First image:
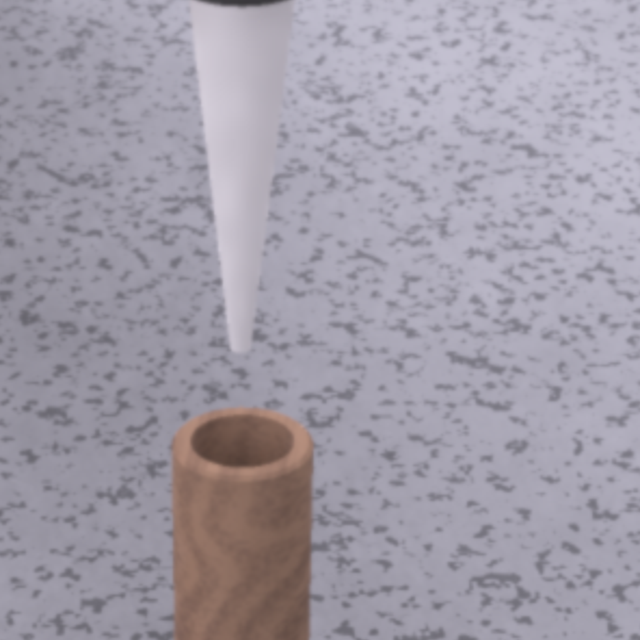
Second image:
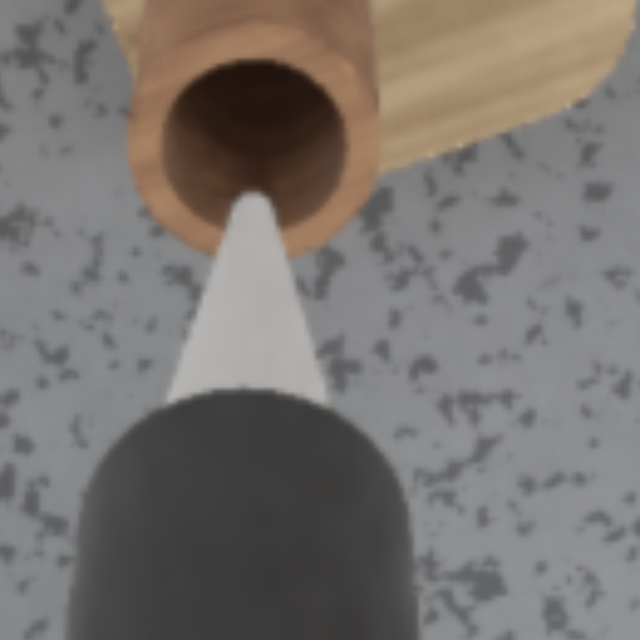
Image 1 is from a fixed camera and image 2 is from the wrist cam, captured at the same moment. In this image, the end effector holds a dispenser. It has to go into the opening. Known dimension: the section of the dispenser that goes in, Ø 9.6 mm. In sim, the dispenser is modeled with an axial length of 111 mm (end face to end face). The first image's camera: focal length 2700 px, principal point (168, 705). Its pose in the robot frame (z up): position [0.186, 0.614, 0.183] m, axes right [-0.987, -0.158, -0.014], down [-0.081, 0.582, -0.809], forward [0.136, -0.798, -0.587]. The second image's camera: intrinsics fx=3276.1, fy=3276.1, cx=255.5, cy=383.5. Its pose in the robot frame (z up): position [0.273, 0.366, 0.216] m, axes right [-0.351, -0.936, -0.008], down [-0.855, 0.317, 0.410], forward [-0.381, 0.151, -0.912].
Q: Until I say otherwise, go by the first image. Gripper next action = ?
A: It's lined up and straight, so guide it straight in.

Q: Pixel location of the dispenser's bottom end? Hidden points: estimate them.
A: (240, 348)

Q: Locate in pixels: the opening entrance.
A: (242, 440)

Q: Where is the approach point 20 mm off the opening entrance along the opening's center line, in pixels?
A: (242, 253)

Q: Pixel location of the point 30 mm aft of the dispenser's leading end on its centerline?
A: (241, 46)

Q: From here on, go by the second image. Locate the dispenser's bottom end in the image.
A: (252, 211)

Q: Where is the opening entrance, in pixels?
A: (254, 147)

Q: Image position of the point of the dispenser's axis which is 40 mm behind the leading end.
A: (244, 575)

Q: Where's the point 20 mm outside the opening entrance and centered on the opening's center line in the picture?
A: (250, 290)

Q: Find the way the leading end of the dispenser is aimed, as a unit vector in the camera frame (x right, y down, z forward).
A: [0.01, -0.41, 0.91]

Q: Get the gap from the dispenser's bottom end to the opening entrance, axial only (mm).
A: 10.0 mm

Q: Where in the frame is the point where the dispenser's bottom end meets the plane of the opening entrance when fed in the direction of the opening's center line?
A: (254, 143)

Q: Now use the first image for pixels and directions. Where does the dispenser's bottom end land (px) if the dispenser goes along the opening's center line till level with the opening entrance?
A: (240, 440)
